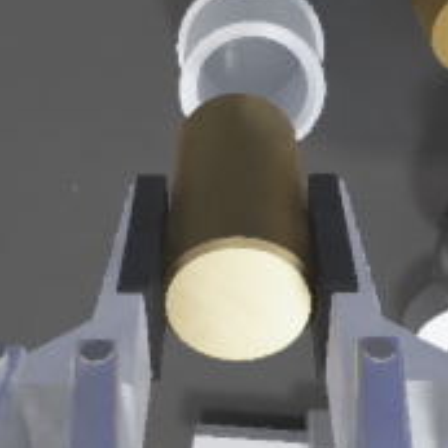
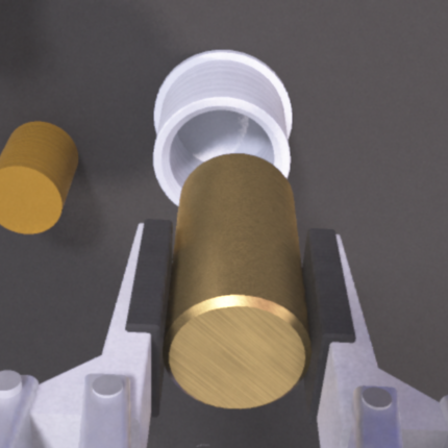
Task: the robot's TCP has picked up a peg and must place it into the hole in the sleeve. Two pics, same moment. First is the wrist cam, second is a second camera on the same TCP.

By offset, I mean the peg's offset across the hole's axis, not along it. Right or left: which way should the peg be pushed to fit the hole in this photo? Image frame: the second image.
It should be pushed to the left.
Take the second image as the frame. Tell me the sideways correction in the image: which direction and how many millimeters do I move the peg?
Left, 4 mm
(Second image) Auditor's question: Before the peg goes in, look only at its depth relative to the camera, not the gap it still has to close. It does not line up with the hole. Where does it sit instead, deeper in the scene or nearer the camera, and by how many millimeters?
Nearer the camera, 2 mm
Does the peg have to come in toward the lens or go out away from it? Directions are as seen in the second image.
out
